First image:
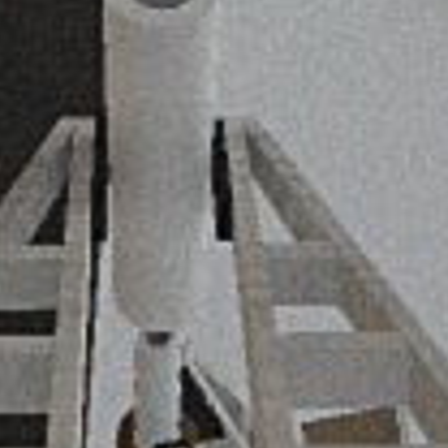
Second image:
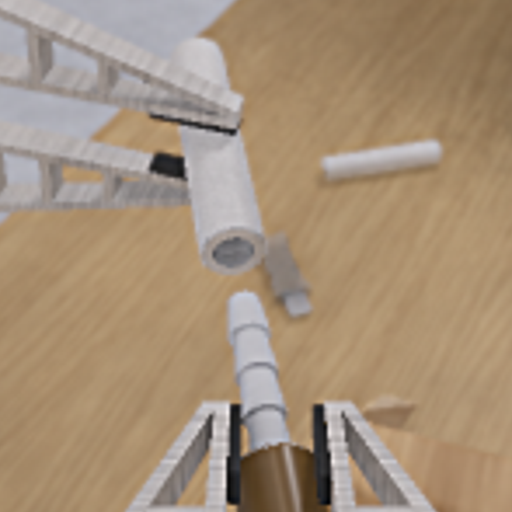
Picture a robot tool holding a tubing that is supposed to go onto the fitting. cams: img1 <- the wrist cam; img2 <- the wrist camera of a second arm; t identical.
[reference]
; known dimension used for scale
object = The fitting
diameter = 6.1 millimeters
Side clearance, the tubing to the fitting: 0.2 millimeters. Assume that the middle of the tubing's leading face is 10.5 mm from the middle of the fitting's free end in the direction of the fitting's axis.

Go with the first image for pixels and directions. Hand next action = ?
It's lined up and straight, so guide it straight on.
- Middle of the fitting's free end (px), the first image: [157, 335]
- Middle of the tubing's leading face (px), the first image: [158, 290]
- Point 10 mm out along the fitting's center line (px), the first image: [158, 292]
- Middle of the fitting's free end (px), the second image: [243, 302]
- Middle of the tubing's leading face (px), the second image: [233, 252]
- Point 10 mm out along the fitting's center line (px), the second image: [234, 255]
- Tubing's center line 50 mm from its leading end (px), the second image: [197, 69]
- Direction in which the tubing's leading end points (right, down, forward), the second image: [0.16, 0.64, -0.75]
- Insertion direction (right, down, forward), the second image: [0.15, 0.64, -0.75]
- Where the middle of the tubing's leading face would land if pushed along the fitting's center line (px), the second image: [243, 302]
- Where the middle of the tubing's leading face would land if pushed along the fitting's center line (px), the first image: [157, 336]
